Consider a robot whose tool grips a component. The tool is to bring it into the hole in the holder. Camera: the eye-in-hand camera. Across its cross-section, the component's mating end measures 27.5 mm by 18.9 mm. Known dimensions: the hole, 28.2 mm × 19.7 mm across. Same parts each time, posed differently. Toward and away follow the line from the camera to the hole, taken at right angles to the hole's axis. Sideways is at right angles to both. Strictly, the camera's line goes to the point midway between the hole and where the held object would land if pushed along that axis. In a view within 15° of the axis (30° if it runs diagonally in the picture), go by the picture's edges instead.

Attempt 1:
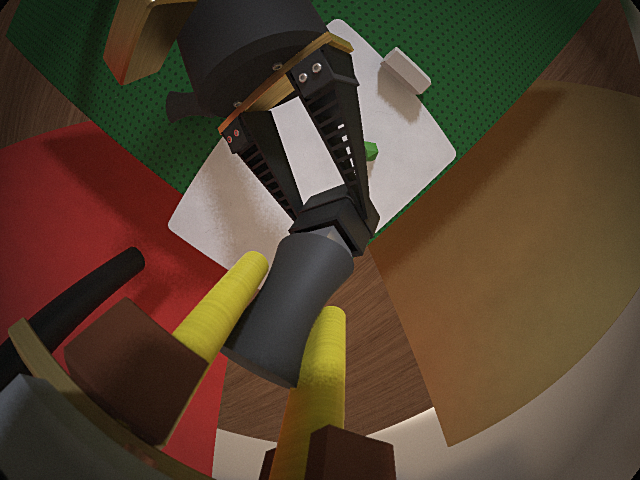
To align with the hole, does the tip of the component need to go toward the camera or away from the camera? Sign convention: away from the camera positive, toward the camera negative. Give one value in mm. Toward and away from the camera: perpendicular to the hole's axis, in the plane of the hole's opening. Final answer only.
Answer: -0.3
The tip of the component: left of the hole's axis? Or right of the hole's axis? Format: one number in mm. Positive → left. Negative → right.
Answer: 0.2
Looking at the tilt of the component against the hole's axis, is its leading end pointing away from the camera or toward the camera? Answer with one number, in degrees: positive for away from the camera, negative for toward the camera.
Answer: 0.5
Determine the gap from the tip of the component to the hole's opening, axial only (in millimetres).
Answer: 0.3 mm

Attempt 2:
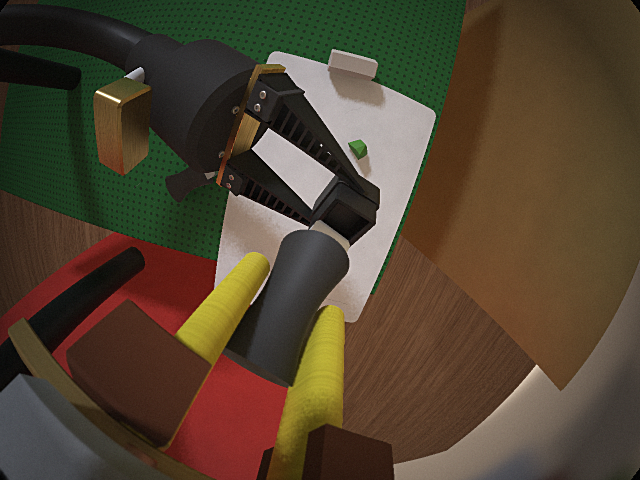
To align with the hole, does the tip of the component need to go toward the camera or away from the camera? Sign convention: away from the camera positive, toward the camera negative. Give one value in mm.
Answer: 2.3
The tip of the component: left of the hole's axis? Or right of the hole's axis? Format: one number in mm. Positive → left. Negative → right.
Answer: 6.8
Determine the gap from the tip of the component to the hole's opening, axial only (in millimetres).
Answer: 13.7 mm

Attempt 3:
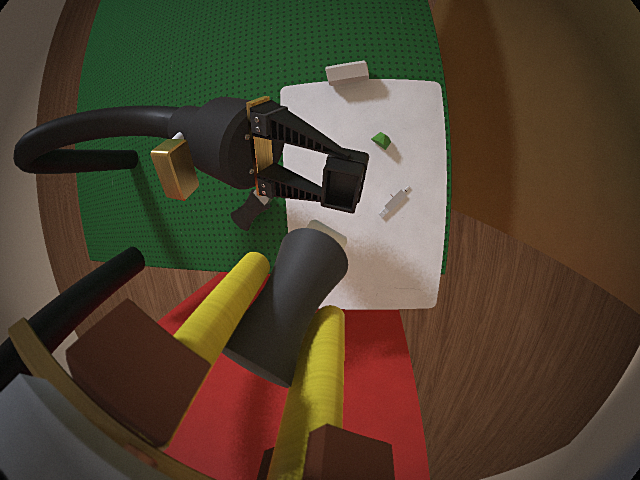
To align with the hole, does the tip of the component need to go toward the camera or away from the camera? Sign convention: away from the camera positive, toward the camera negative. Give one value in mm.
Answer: 8.5
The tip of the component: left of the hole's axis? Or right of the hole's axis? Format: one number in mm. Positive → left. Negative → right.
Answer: -0.7
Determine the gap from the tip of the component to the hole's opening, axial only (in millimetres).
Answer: 53.8 mm

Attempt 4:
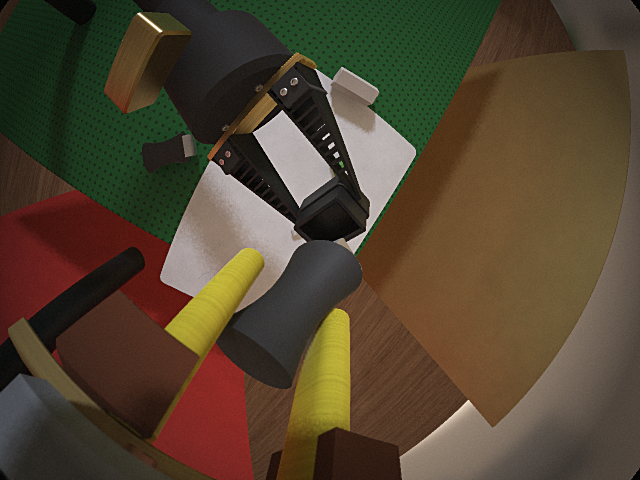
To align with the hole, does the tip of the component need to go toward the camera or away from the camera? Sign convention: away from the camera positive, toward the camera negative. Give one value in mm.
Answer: -5.9
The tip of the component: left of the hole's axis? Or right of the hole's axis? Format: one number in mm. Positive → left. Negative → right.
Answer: -6.8
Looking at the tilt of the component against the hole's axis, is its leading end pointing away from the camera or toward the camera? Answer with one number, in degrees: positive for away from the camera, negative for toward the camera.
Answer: 4.0
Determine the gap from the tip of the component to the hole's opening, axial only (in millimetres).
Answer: 15.1 mm

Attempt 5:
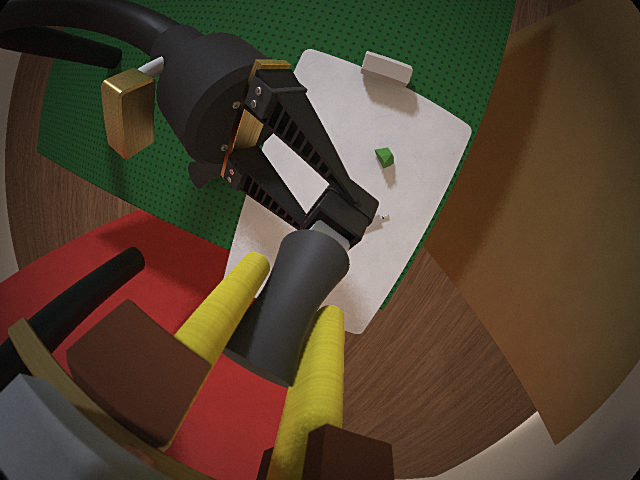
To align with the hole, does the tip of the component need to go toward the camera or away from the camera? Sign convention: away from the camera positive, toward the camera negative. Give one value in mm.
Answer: 0.0
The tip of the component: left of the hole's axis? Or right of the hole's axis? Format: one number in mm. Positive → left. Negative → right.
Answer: 0.0
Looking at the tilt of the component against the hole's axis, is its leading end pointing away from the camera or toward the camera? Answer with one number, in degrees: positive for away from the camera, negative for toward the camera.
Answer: 0.0
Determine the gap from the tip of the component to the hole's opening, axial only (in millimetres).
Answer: 1.7 mm

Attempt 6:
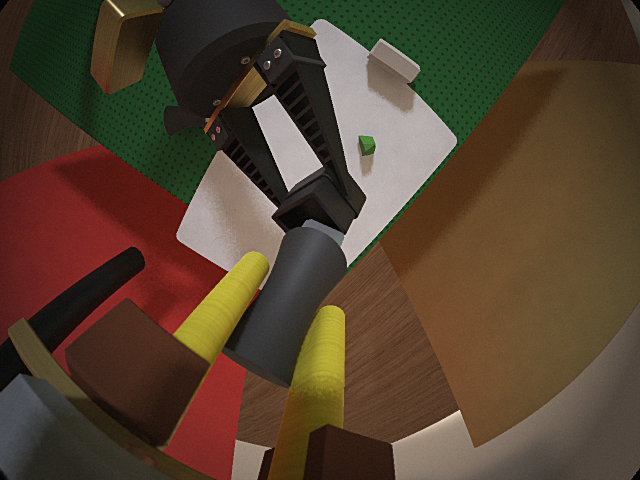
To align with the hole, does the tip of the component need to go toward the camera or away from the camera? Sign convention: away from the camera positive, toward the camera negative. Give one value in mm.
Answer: -4.4
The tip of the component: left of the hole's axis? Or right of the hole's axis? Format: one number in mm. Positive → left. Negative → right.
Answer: -11.3
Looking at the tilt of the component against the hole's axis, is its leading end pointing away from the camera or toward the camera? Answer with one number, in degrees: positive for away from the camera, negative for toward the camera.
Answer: 0.0
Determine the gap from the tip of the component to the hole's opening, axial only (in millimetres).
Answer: 0.1 mm

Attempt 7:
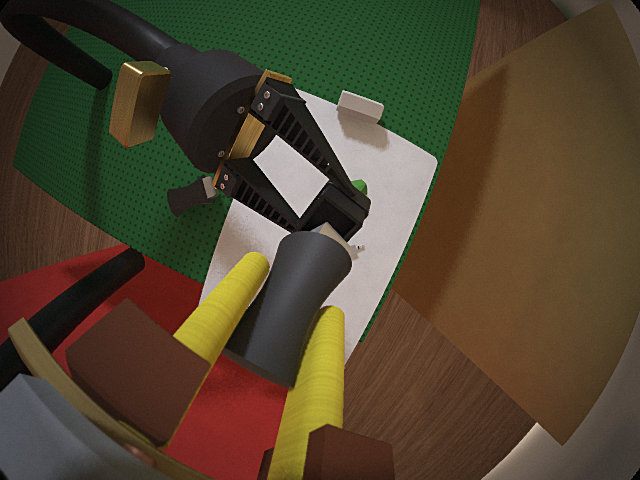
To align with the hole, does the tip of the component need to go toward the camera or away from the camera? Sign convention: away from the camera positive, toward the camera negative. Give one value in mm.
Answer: -1.7
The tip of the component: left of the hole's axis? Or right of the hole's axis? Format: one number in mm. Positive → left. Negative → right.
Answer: -1.7
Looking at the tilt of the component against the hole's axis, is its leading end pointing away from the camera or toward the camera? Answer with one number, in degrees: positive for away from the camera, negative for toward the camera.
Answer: -15.2
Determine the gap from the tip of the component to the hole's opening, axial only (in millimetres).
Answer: 6.2 mm

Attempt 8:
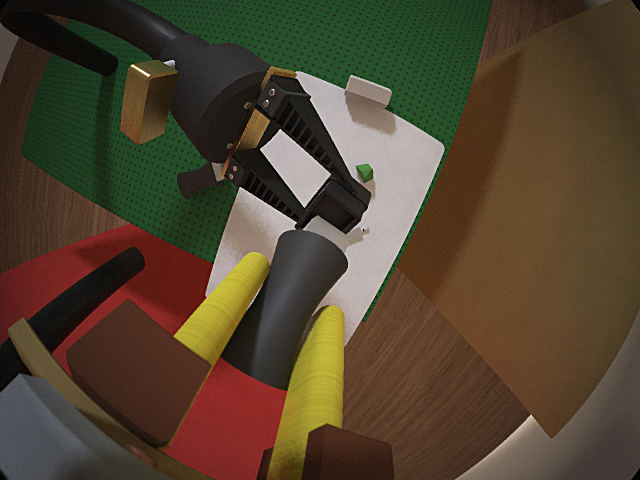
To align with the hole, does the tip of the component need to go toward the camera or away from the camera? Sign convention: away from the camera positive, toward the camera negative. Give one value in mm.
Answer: 7.6
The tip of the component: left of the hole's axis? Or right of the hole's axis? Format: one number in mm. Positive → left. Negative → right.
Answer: -1.3
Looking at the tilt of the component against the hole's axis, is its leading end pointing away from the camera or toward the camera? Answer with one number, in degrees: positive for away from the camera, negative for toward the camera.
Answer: -19.0
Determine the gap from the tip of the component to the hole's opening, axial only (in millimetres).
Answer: 18.9 mm
